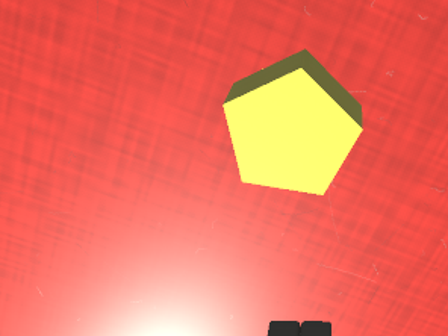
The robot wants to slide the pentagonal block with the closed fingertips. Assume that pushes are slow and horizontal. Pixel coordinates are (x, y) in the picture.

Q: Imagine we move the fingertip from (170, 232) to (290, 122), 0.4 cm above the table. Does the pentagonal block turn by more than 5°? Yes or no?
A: No
